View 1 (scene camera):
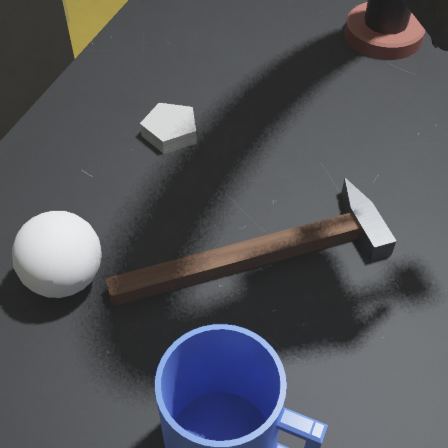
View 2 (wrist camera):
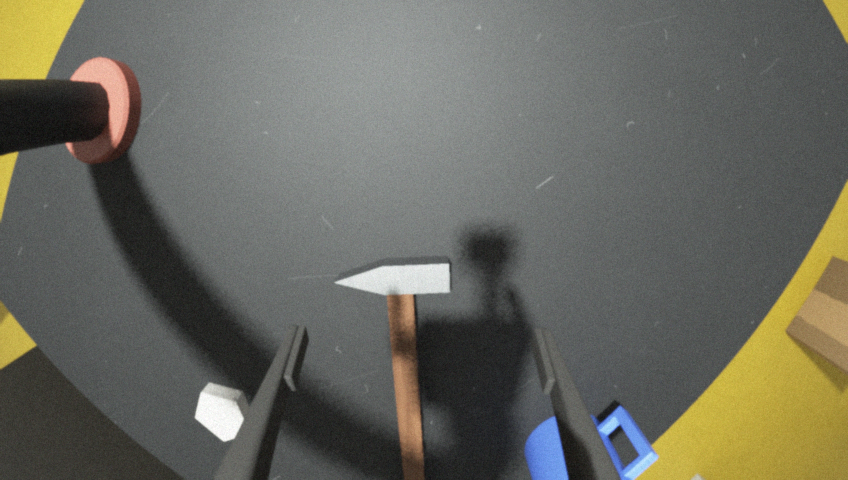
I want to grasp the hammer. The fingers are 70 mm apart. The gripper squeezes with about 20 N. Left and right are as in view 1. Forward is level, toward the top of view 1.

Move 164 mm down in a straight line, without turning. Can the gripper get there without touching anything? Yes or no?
Yes
